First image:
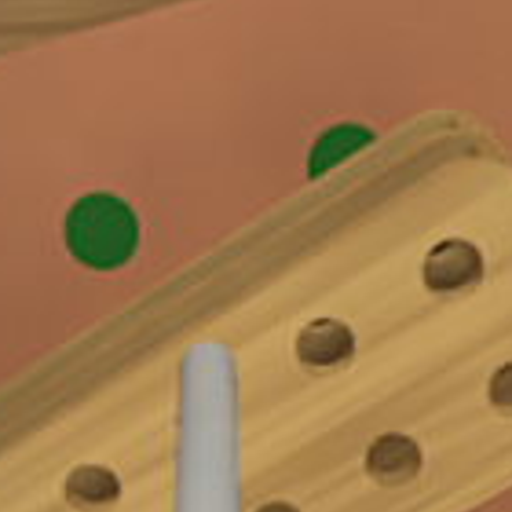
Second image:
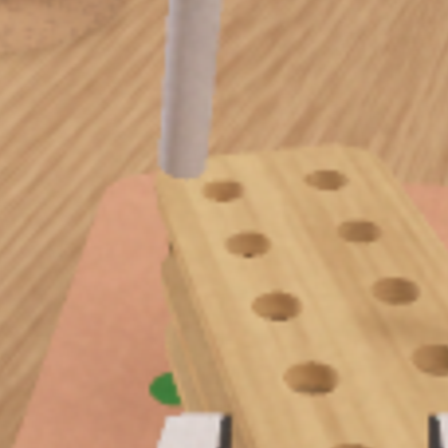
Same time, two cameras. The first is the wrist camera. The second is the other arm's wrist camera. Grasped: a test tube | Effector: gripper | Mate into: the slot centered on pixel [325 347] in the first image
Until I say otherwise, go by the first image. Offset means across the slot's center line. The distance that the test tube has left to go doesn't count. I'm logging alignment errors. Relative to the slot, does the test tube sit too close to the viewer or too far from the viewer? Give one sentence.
It sits too close to the viewer.
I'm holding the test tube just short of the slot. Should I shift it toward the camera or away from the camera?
I should shift it away from the camera.
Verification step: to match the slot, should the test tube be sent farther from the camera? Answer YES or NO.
YES
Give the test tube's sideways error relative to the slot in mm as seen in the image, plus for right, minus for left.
-19 mm
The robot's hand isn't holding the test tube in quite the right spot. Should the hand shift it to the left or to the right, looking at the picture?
It should shift it to the right.
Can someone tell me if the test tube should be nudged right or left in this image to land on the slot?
It should be nudged right.
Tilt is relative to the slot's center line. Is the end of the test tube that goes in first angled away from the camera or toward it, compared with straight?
toward
